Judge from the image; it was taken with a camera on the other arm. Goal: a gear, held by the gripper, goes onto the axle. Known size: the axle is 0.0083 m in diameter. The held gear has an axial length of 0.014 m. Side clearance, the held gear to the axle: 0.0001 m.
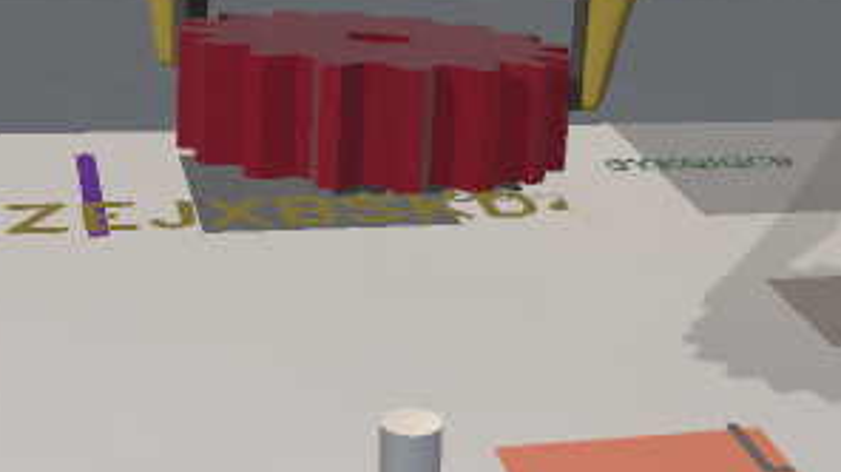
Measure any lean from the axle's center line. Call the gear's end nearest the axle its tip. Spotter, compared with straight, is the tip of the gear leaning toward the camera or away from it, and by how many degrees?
Toward the camera, 6°
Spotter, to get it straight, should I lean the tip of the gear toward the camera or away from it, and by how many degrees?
Away from the camera, 6°
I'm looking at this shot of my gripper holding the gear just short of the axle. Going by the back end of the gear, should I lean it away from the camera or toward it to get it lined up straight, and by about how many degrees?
Toward the camera, 6°
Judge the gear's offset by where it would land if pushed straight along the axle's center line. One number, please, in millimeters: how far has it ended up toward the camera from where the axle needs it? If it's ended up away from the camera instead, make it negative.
-2.7 mm
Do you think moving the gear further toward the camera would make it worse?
No
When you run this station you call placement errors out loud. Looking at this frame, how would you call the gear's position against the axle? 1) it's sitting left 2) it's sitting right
1
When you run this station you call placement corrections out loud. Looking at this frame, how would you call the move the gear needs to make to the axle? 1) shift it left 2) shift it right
2
